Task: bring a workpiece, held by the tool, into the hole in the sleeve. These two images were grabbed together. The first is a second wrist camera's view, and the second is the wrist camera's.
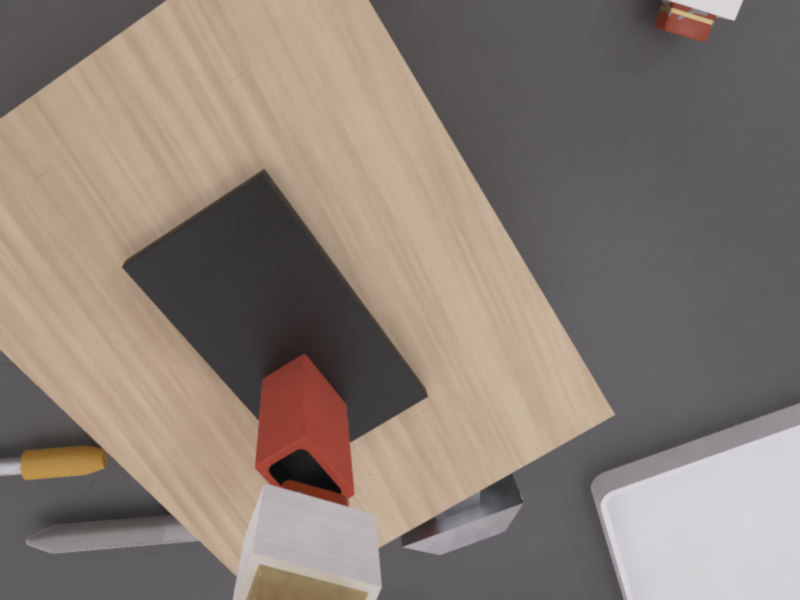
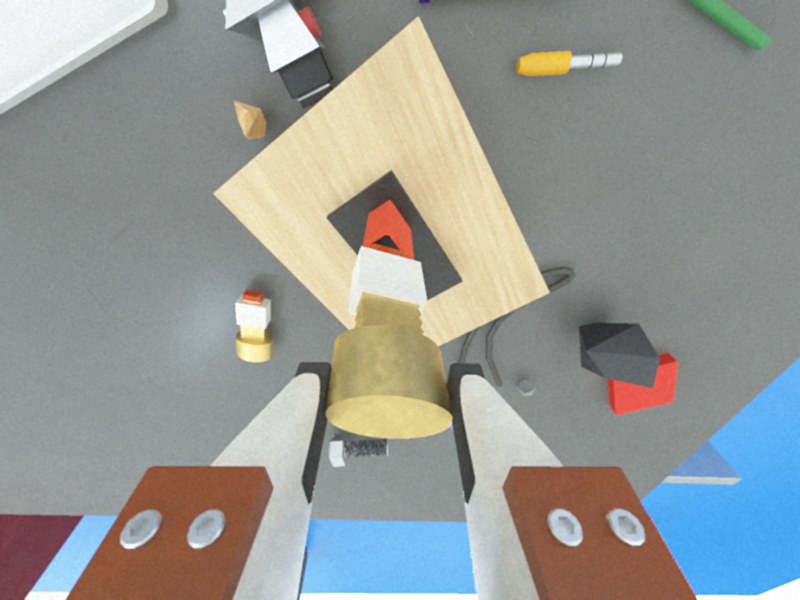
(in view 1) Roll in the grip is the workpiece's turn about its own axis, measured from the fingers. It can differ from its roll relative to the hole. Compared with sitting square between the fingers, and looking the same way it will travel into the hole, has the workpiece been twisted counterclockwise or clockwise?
clockwise
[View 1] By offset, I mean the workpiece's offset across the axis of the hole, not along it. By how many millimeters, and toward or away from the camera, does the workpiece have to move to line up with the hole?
1.9 mm toward the camera.
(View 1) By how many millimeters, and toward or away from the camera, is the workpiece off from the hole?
1.9 mm away from the camera.
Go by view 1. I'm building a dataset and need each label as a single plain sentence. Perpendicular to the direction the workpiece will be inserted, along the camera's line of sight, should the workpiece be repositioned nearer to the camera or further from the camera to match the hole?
It should be repositioned nearer to the camera.
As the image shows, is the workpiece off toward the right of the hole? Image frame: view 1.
Yes
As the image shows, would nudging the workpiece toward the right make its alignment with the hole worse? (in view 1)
Yes
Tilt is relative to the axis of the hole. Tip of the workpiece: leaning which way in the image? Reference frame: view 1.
Right
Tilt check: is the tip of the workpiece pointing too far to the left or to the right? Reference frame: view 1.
right
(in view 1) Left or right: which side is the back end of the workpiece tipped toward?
Left
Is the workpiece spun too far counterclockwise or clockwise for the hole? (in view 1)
Counterclockwise
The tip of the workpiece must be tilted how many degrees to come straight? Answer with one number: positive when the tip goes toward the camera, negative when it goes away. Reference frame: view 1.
+7.9°
